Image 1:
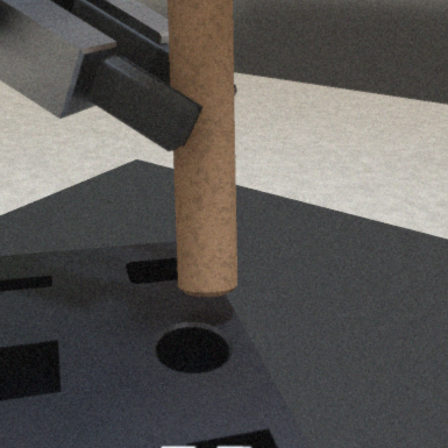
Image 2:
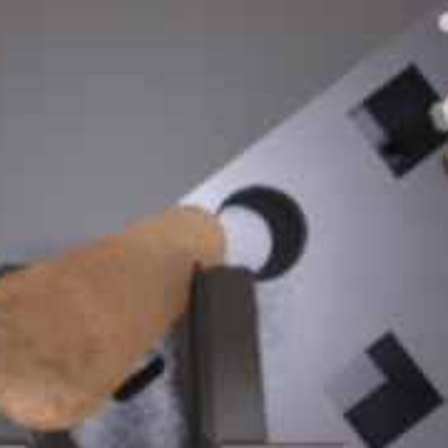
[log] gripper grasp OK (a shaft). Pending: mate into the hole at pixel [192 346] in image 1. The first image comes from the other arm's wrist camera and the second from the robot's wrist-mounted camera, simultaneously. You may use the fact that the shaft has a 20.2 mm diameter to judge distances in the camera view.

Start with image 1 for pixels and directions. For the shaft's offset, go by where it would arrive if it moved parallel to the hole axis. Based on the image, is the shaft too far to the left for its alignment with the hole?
No
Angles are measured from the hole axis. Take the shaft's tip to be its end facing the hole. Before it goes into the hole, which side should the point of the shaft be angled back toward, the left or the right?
It should be angled back toward the left.
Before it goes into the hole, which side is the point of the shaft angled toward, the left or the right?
It's angled toward the right.
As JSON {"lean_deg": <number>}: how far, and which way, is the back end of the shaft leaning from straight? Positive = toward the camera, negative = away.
{"lean_deg": -19}
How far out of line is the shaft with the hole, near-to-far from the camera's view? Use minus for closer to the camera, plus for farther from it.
+19.3 mm
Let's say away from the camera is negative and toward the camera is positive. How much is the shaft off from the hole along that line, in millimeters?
-19.3 mm
